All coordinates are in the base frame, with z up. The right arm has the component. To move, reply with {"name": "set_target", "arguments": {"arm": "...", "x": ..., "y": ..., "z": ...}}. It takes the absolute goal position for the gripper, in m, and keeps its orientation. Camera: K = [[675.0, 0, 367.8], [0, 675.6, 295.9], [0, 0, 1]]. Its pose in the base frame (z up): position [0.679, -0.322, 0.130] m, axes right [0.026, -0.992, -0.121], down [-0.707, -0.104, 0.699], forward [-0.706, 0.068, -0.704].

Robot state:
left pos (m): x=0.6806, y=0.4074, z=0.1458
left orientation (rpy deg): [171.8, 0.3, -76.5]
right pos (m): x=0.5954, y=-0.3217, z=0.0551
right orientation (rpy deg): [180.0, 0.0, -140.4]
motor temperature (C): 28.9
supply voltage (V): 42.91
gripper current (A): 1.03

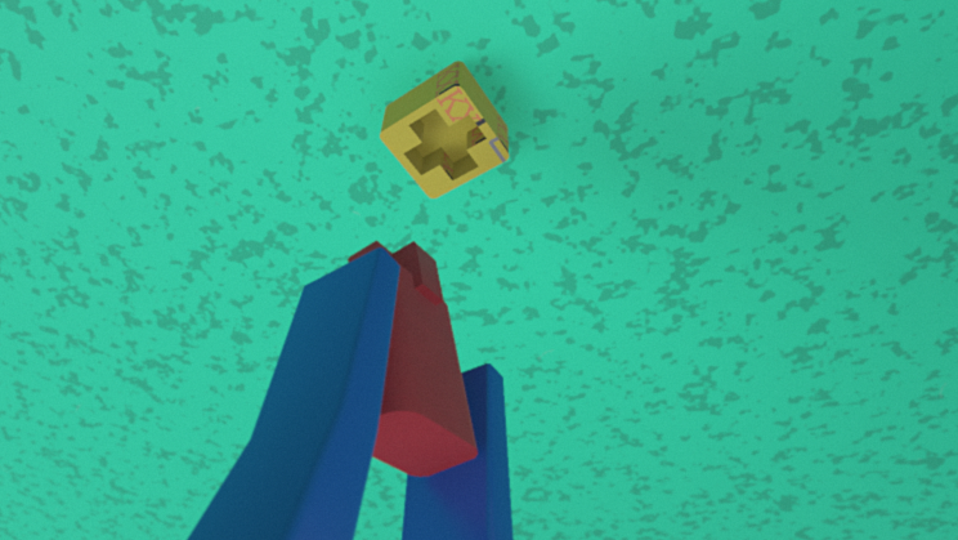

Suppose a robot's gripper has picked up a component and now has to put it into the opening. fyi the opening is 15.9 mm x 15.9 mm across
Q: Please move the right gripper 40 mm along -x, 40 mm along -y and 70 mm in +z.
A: {"name": "set_target", "arguments": {"arm": "right", "x": 0.5554, "y": -0.3617, "z": 0.1251}}

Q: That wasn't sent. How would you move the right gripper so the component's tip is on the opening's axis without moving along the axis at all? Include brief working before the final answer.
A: Now at x=0.5954, y=-0.3217, z=0.0551
Move by x=0.0064, y=-0.0078, z=0.0000
x: 0.5954 + 0.0064 = 0.6018
y: -0.3217 - 0.0078 = -0.3295
z: 0.0551 + 0.0000 = 0.0551
=> {"name": "set_target", "arguments": {"arm": "right", "x": 0.6018, "y": -0.3295, "z": 0.0551}}
